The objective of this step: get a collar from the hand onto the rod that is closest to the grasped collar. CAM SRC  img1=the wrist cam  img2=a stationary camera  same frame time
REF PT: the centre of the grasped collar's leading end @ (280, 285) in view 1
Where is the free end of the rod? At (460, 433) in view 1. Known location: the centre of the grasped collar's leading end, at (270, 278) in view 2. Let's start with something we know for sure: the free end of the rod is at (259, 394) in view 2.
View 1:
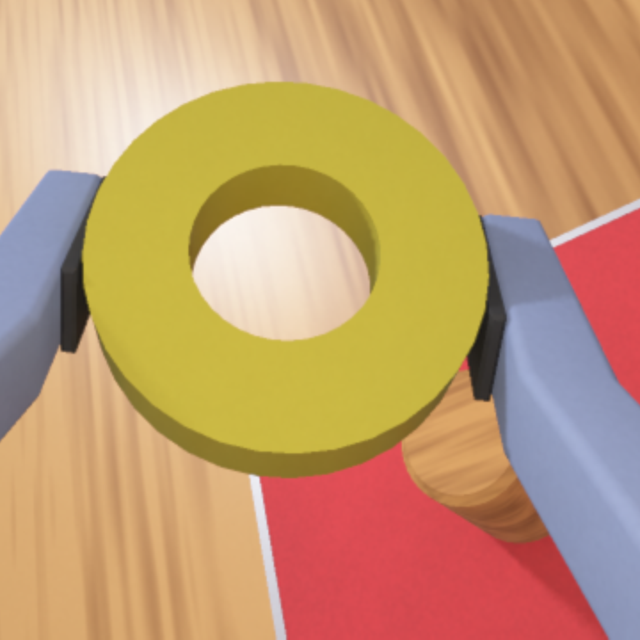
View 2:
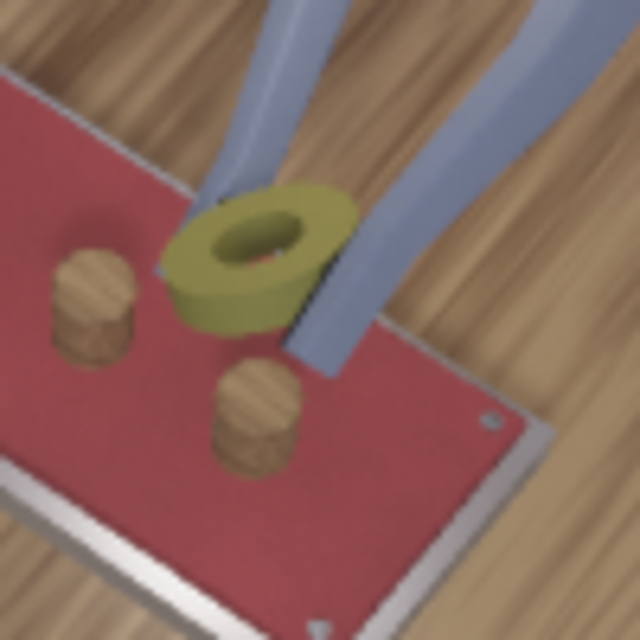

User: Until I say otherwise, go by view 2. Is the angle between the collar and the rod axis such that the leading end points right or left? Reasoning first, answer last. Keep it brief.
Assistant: Leading end at (270, 278)
10 mm back along its center line: (256, 232)
If it were straight, that would be at (274, 249)
The difference has a component of 20.2 px left
At about 5.5 px/mm, that's 20.2 / 5.5 = 3.7 mm
Its tail end leans asin(3.7 / 10) = 22° that way, so its leading end points right
Answer: Right

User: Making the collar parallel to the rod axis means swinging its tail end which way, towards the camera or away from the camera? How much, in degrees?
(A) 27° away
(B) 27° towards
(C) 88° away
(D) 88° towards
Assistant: B

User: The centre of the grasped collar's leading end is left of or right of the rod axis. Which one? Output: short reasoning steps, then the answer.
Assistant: Leading end at (270, 278), rod at (259, 394)
Gap along the axis ≈ 43.2 mm
Pushed straight on, it lands at (254, 396)
Its miss has a component of 4.6 px left
Scale that way ≈ 5.09 px/mm
Offset = 4.6 / 5.09 = 0.9 mm
Answer: Left
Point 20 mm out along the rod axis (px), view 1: (387, 378)
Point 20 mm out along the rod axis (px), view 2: (266, 341)
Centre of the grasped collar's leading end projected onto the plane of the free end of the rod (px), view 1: (460, 423)
